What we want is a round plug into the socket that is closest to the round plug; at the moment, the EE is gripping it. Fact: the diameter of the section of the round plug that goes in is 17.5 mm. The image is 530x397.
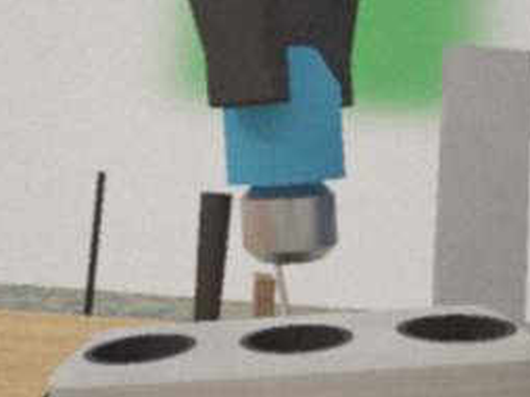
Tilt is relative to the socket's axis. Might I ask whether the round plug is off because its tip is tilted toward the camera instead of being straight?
No
